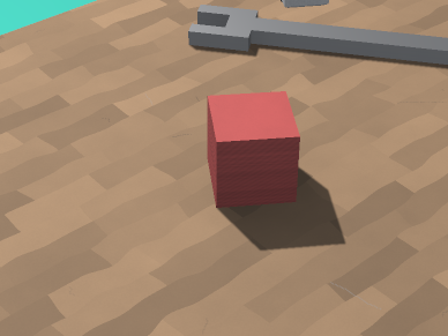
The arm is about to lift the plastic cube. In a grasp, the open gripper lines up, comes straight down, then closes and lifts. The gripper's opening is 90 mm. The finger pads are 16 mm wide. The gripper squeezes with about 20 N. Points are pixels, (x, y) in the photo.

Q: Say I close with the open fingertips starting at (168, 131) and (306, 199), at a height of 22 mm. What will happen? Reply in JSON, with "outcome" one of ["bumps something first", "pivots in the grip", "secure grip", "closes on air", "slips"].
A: {"outcome": "slips"}
